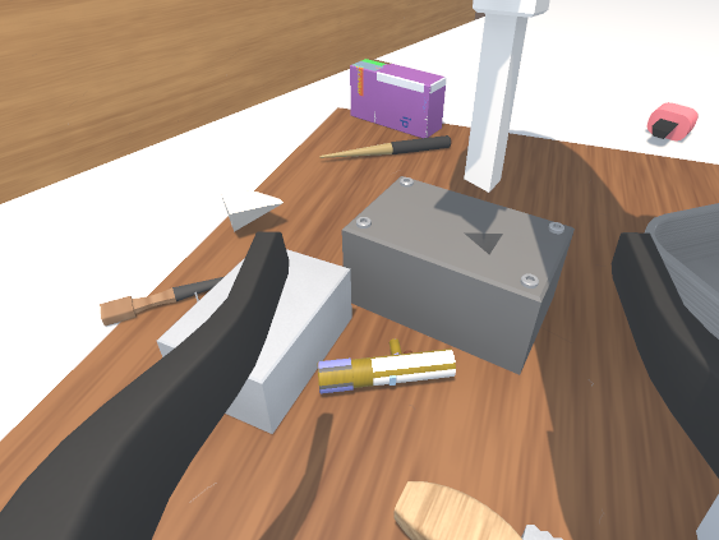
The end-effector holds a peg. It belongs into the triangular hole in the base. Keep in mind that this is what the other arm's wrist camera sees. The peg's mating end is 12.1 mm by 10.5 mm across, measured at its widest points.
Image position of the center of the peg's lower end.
(484, 183)
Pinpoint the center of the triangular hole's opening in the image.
(485, 240)
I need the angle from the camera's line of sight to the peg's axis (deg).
68°
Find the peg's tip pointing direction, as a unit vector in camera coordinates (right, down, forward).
[-0.05, 0.86, 0.50]
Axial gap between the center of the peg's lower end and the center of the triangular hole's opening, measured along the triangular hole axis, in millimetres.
18.7 mm
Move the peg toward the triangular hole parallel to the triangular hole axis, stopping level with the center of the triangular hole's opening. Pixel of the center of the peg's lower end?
(476, 230)
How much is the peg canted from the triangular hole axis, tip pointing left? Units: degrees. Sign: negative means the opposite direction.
-1
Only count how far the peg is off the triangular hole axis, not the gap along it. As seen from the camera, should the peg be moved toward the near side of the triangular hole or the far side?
near
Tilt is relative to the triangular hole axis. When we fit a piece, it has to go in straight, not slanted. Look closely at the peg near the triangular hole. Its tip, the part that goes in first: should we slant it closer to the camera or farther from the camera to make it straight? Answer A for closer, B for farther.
B
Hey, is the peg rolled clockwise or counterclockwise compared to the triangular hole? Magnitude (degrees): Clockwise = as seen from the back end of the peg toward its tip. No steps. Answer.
Counterclockwise, 1°
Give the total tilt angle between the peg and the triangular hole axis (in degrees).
7°
